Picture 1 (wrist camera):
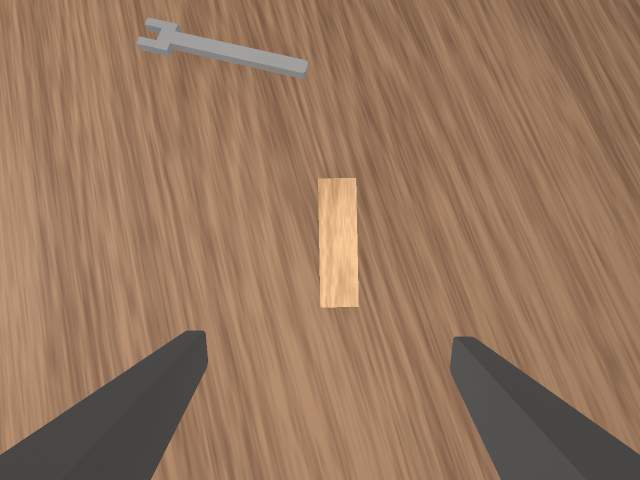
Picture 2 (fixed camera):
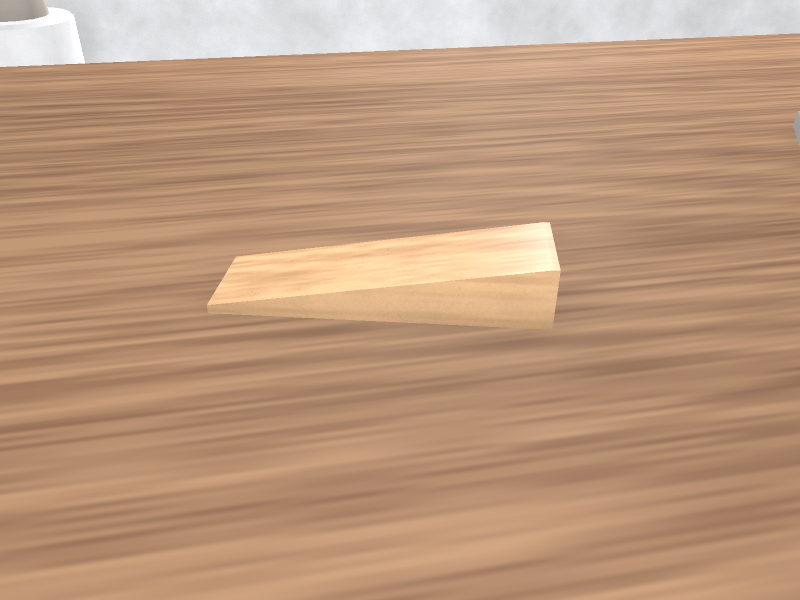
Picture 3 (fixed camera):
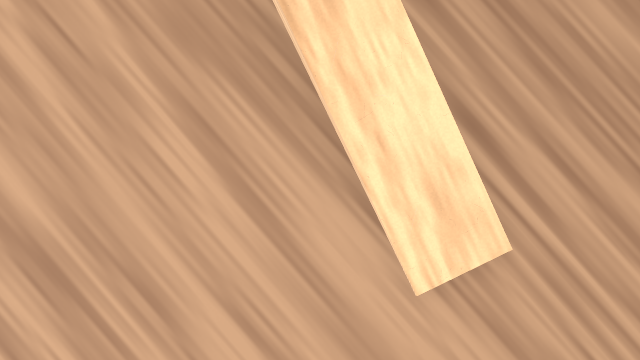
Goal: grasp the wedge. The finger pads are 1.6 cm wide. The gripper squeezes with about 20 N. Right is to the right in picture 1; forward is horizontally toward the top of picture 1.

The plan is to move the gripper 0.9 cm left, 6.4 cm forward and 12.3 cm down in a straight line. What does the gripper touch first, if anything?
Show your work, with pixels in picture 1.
Path of the gripper's tip: (327, 349) to (316, 245)
Height above the table: 14.8 cm to 2.5 cm
Nothing is in the way.
Answer: Nothing
